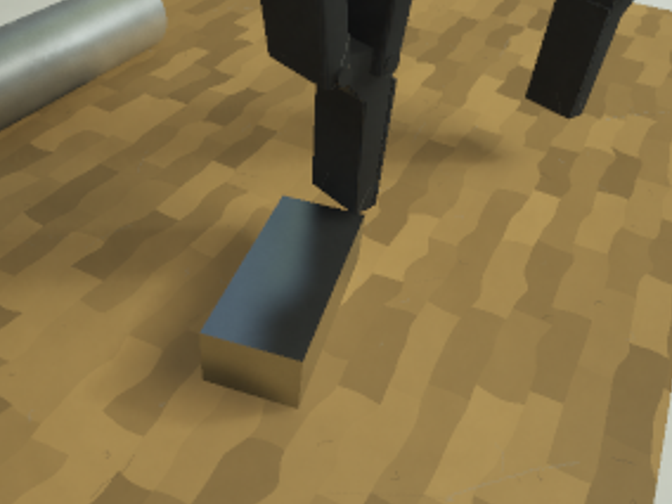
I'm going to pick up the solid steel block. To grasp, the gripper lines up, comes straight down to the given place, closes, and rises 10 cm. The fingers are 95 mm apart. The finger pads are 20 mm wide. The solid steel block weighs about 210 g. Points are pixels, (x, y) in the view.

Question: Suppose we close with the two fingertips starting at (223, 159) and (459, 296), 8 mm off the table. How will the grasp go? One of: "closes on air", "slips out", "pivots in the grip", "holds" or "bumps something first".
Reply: slips out
